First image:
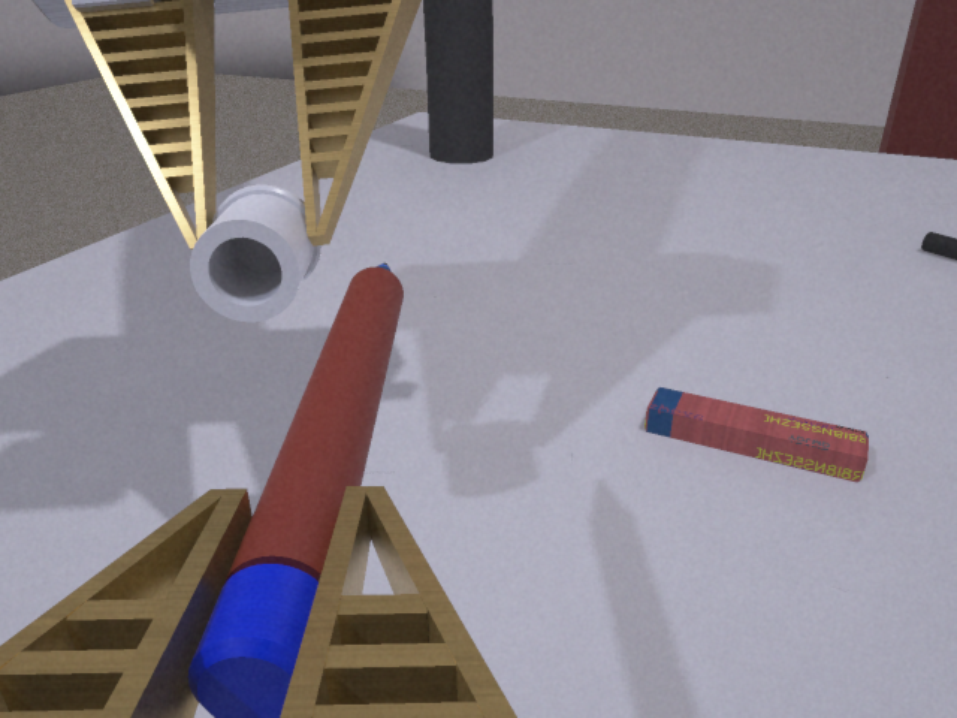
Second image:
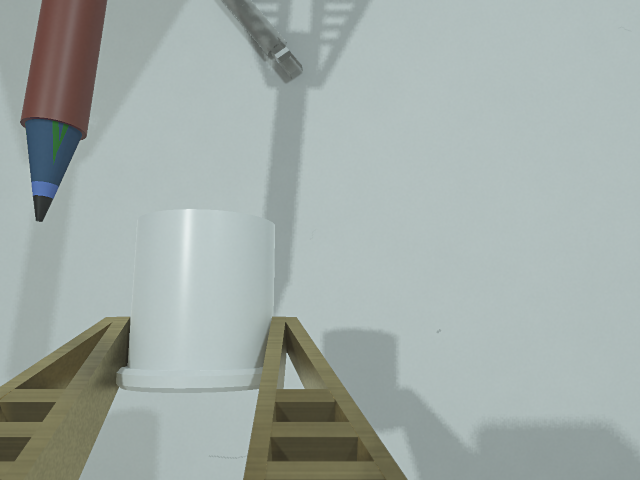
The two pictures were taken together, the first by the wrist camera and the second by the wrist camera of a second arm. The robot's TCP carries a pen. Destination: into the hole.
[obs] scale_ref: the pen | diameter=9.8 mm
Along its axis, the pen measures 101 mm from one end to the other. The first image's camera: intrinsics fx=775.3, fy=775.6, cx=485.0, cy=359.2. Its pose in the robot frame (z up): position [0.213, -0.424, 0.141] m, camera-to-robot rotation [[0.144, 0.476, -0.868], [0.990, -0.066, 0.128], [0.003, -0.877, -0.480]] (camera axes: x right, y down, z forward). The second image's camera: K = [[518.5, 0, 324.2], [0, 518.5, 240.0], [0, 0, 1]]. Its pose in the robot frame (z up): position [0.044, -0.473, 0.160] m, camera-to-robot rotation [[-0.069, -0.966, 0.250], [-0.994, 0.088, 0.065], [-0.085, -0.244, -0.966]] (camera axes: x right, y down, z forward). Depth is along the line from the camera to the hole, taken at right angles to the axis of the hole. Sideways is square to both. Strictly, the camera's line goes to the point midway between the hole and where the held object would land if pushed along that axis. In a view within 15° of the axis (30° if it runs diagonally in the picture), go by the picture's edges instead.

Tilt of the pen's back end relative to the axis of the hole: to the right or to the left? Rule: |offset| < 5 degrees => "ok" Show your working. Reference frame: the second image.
Leading end at (39, 221)
30 mm back along its center line: (67, 48)
If it were straight, that would be at (56, 47)
The difference has a component of 11.3 px to the right
At about 6.7 px/mm, that's 11.3 / 6.7 = 1.7 mm
Its back end leans asin(1.7 / 30) = 3° that way, so its leading end points to the left
So: ok
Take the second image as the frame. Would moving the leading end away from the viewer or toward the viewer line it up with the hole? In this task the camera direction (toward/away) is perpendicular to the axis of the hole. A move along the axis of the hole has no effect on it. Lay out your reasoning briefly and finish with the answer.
The second image: leading end at (39, 221), hole at (208, 225)
The first image: leading end at (385, 265), hole at (245, 272)
Let g be the gap along the axis, d the offset away from the second image's camera, and s the offset to the right in the second image
s ≈ -24.7 mm
In the second image it looks -0.6 mm out along the axis: 0.98 g - 0.2 d - 0.03 s = -0.6
In the first image it looks 20.8 mm across the axis (right is positive): 0.9 d - 0.44 s = 20.8
Solving: g = 0.9 mm, d = 11.0 mm
So: Toward
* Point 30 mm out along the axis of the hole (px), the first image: (205, 332)
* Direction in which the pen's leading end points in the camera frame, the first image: [-0.01, -0.43, 0.90]
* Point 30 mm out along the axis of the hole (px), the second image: (215, 48)
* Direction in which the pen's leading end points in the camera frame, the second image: [-0.06, 0.98, -0.19]
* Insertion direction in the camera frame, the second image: [0.00, 0.98, -0.18]
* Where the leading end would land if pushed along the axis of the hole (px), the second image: (38, 226)
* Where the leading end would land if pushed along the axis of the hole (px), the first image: (385, 263)
